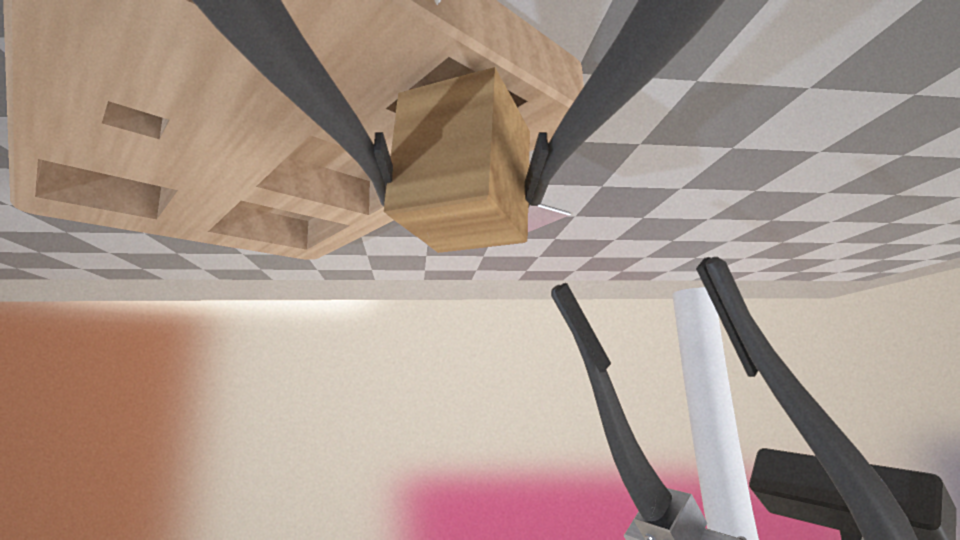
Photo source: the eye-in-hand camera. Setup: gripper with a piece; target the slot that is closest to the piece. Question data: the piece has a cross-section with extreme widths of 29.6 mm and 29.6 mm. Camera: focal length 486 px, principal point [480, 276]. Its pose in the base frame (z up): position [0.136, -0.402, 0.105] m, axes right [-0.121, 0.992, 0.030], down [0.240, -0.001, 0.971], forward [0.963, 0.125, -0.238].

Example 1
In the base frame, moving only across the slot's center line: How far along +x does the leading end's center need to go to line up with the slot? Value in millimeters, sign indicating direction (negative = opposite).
2
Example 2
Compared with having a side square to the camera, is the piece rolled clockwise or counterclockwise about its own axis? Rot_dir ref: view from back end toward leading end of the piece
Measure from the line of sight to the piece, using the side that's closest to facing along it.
counterclockwise
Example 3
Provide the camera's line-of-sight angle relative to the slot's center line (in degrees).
57 deg
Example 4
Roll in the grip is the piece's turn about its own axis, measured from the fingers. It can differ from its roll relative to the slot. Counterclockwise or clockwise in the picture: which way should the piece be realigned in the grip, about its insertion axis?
clockwise
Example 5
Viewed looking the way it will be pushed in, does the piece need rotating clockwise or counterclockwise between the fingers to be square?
clockwise
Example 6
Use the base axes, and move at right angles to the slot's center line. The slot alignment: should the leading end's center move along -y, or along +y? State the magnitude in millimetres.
-y, 3 mm
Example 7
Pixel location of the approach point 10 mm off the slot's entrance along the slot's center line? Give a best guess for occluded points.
[456, 134]
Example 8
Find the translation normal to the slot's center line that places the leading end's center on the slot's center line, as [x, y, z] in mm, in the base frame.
[2.5, -3.1, 0.0]
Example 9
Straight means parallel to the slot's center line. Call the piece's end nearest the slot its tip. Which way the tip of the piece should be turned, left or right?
It should be turned to the left.
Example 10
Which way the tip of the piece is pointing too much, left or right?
It points too much to the right.
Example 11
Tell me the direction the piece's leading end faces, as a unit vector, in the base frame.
[0.07, 0.09, -0.99]
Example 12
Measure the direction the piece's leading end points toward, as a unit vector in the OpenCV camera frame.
[0.05, -0.95, 0.31]
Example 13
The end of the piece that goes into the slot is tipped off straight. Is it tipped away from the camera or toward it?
away
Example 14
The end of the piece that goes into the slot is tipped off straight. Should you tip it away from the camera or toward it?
toward
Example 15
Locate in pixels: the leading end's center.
[467, 110]
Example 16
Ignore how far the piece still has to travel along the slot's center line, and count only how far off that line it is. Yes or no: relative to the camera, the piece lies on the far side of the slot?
No
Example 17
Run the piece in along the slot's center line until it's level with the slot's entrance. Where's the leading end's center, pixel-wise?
[467, 100]
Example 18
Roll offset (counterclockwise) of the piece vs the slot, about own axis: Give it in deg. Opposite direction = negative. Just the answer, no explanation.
-24
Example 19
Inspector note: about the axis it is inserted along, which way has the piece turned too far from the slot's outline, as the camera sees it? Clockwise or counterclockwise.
clockwise
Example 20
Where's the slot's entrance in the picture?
[456, 105]
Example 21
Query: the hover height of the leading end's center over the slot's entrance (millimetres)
3 mm
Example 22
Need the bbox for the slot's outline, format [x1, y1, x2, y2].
[385, 56, 528, 141]
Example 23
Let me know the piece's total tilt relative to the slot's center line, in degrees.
7 deg
